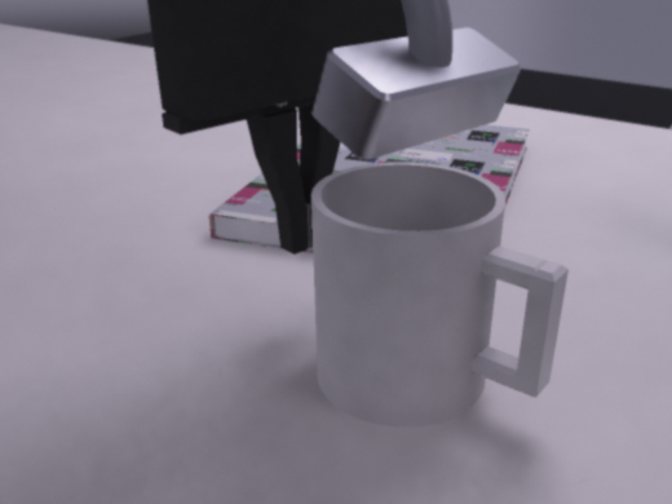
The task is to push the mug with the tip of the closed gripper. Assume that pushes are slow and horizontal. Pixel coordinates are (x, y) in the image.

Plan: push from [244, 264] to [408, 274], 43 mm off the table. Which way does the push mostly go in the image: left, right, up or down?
right

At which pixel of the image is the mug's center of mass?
[416, 306]

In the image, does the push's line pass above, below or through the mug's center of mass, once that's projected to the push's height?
Above it

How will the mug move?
It slides, and turns clockwise by about 35° (seen from above).
